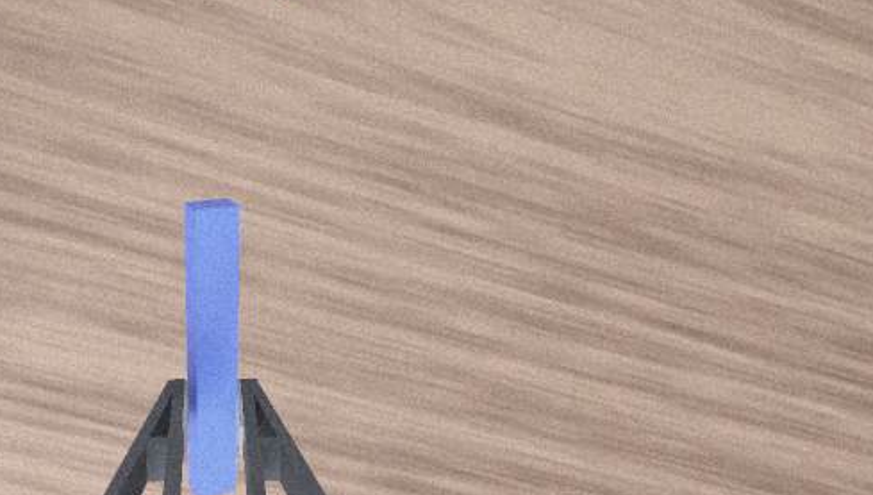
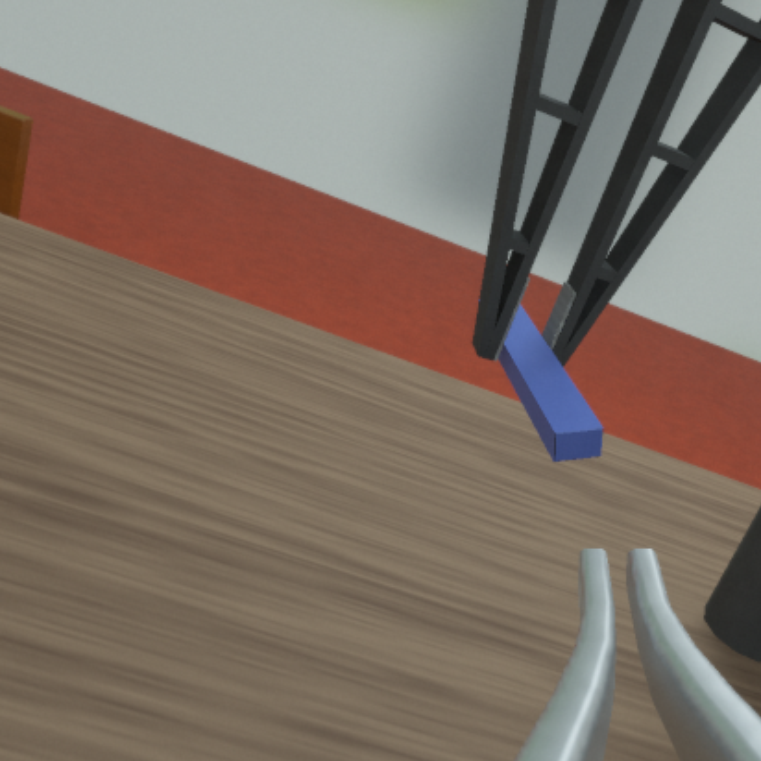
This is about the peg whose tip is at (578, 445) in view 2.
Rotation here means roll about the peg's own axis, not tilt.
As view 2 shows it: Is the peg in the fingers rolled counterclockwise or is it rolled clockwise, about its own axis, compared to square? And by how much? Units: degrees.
21 deg counterclockwise
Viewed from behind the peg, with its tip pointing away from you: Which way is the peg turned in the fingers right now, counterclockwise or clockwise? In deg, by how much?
21 deg clockwise
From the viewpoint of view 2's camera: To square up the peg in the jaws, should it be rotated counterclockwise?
No
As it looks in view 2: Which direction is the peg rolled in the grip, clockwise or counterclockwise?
Counterclockwise
